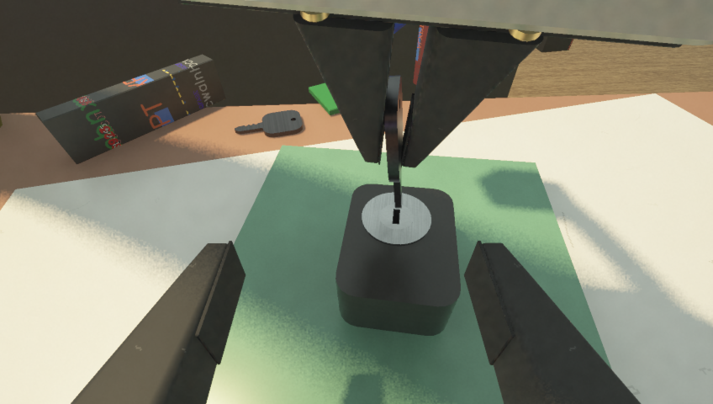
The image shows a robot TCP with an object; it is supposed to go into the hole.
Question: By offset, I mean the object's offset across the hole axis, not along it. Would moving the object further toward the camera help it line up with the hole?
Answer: No

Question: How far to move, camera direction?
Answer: 1 mm away from the camera.

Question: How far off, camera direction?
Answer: 1 mm too close to the camera.

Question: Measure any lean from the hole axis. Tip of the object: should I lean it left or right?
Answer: Left.

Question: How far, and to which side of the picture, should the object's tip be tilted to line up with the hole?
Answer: 6.5° to the left

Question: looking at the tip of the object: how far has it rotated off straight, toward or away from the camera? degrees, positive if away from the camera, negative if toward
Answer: -1.5°
